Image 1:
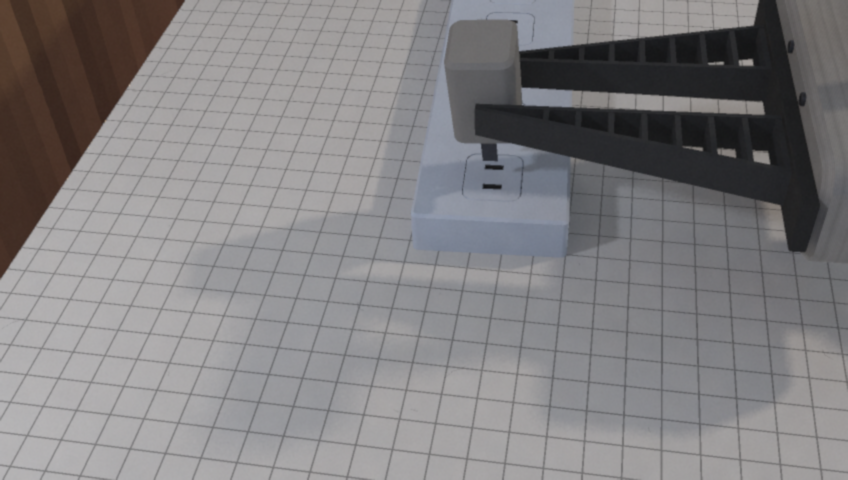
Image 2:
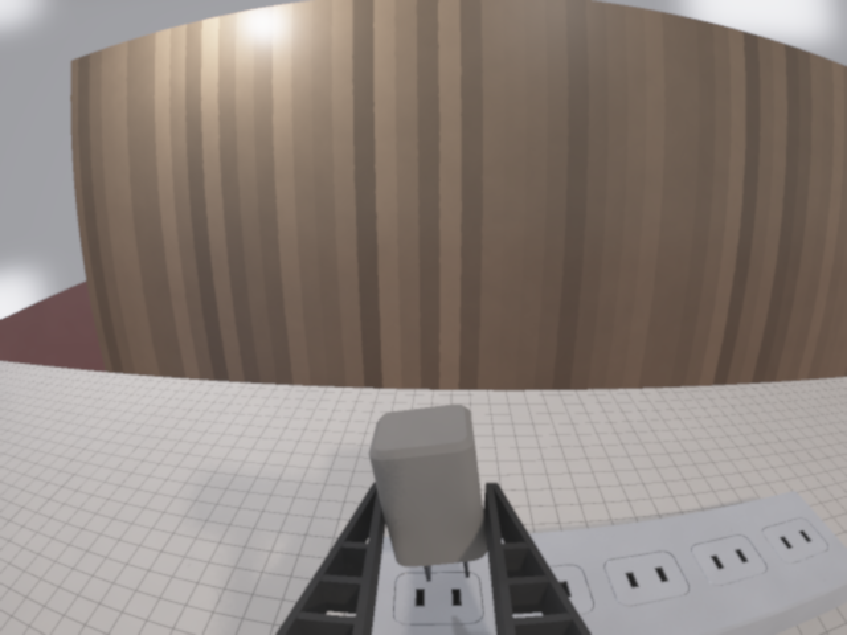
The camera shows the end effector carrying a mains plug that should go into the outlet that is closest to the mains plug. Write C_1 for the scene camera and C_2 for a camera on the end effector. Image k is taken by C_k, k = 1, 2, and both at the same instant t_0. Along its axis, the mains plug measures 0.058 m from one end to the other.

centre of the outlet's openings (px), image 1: [493, 176]
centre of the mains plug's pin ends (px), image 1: [491, 149]
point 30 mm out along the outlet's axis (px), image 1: [493, 119]
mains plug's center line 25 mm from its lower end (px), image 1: [487, 105]
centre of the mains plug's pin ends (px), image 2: [448, 574]
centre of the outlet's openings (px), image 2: [438, 597]
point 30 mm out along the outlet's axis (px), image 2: [439, 540]
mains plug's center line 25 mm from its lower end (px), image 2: [438, 519]
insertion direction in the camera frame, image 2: [0.01, 0.95, 0.32]
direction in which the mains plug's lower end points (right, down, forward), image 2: [0.15, 0.96, 0.25]
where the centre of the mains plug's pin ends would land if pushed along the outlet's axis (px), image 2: [447, 595]
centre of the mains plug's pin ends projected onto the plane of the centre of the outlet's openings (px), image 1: [491, 171]

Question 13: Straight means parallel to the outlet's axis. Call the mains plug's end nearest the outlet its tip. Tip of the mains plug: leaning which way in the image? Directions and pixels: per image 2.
Right

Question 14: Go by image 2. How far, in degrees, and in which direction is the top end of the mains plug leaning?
8° to the left

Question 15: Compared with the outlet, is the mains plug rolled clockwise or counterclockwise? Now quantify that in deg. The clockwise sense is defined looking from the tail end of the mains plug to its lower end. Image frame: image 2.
1 deg clockwise

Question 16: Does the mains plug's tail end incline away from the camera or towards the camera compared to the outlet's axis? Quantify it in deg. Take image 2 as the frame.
3 deg away

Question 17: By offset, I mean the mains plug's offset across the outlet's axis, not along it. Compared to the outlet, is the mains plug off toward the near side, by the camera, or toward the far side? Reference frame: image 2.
Toward the far side, 1 mm.

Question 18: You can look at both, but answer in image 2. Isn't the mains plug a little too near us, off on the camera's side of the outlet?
No

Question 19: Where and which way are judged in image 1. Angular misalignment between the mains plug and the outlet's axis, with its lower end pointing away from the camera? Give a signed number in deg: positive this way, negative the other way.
+8
